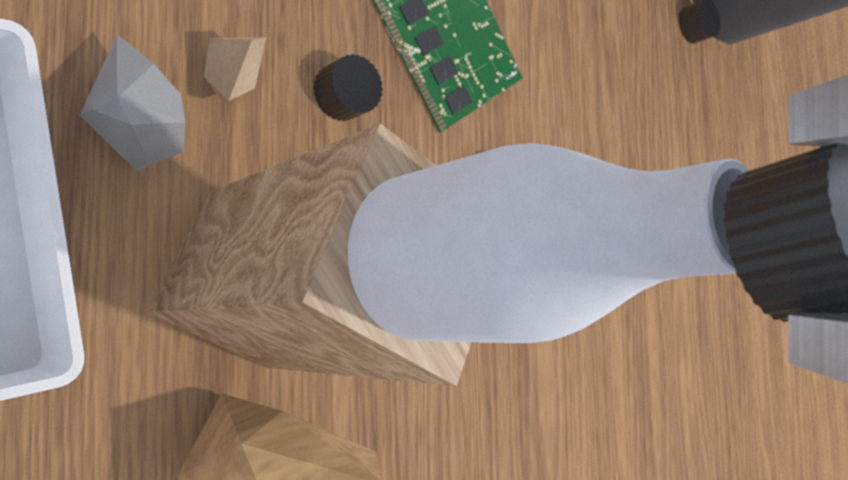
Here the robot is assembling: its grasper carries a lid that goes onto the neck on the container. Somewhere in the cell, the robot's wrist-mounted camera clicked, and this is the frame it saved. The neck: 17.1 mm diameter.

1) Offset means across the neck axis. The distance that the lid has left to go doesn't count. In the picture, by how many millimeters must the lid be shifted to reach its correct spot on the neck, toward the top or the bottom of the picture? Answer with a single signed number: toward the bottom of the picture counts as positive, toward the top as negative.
-4.9 mm

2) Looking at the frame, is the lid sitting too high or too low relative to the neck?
Too low

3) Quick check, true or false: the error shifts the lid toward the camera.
False

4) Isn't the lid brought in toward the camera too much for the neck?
No

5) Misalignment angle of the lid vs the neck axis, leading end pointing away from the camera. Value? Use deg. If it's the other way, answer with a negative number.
-1

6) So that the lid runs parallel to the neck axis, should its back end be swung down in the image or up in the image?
Down

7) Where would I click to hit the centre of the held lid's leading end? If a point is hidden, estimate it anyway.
(768, 245)

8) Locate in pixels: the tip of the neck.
(738, 215)

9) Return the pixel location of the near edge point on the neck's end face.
(707, 217)

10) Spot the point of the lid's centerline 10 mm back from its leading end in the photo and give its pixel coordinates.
(838, 228)

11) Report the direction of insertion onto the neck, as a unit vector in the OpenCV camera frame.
[-0.61, 0.10, 0.79]

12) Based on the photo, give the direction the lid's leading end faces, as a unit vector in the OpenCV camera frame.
[-0.60, 0.24, 0.77]

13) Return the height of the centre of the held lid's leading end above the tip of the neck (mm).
2.9 mm

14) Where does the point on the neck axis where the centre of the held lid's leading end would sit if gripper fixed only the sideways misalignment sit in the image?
(757, 212)

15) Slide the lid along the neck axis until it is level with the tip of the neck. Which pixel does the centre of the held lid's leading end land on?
(749, 247)

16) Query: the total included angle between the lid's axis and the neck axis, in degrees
8 deg
